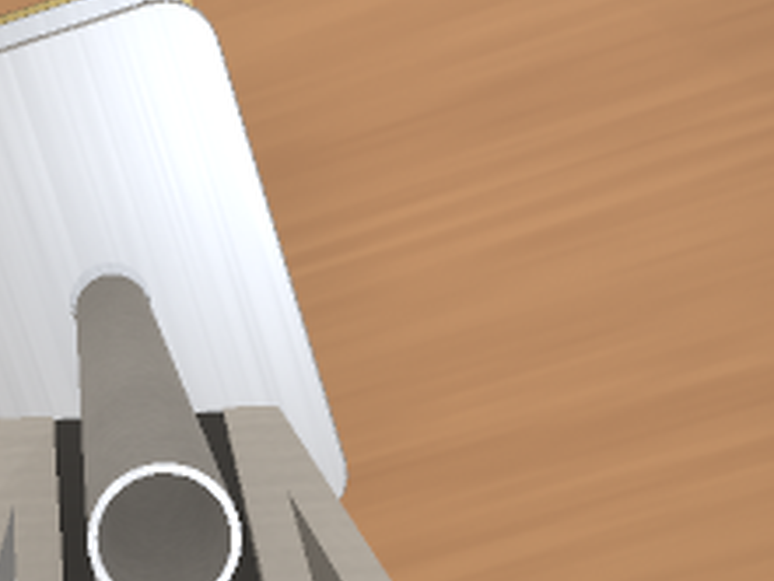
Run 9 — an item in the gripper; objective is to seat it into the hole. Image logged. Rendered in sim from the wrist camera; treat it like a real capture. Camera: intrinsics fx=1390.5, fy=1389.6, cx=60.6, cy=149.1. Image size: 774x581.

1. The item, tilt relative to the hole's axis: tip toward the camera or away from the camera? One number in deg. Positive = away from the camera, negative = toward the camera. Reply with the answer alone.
+9.2

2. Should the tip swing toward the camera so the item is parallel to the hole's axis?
Yes
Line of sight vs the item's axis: 9.0 deg

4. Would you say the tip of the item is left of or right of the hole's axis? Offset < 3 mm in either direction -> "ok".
ok
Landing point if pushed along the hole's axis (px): (110, 300)
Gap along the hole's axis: 0.0043 m
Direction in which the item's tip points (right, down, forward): [0.00, -0.04, 1.00]
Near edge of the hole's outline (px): (101, 263)
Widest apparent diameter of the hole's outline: 80 px
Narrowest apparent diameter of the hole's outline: 76 px
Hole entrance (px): (110, 300)
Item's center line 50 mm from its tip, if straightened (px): (151, 478)
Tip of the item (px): (112, 311)
